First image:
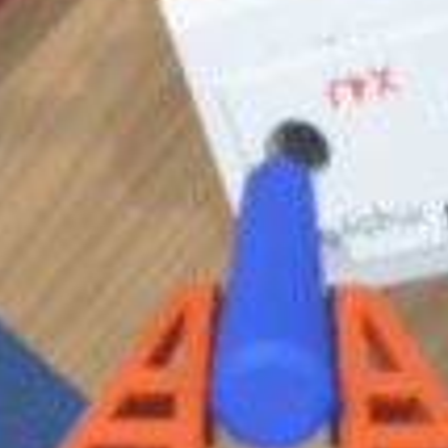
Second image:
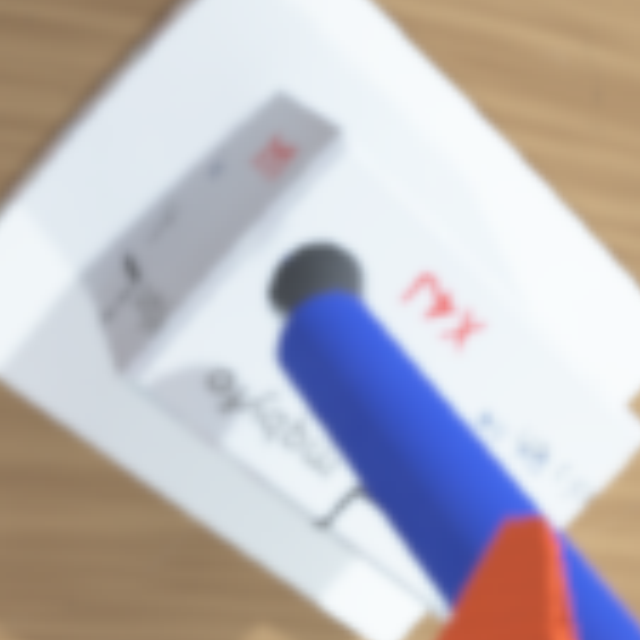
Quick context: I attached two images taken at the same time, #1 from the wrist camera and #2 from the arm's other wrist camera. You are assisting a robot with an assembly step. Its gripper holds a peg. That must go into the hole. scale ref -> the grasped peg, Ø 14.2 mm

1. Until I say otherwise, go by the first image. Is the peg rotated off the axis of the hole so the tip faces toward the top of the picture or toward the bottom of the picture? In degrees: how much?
Down, 1°
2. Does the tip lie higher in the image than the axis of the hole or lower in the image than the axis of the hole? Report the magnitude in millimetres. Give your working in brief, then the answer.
Tip at (278, 190), hole at (296, 153)
Gap along the axis ≈ 14.8 mm
Pushed straight in, it lands at (295, 169)
Its miss has a component of 16.6 px toward the bottom of the picture
Scale that way ≈ 4.64 px/mm
Offset = 16.6 / 4.64 = 3.6 mm
Final answer: Lower, 3.6 mm
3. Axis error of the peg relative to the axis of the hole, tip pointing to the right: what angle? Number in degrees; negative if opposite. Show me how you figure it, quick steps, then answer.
Tip at (278, 190)
50 mm back along its center line: (275, 288)
If it were straight, that would be at (200, 292)
The difference has a component of 72.9 px to the right
At about 6.72 px/mm, that's 72.9 / 6.72 = 10.8 mm
Its rear end leans asin(10.8 / 50) = 12° that way, so its tip points to the left
Final answer: -12
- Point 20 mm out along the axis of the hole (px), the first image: (274, 180)
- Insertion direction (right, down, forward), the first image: [0.25, -0.43, 0.87]
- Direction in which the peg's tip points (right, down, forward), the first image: [0.03, -0.42, 0.91]
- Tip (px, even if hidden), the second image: (321, 334)
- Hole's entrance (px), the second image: (317, 289)
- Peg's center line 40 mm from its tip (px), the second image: (457, 510)
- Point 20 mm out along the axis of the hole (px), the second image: (356, 334)
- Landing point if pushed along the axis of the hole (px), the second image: (294, 301)
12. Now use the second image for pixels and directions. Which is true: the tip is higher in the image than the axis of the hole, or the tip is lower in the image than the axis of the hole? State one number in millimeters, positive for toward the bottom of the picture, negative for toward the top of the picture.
+1.1
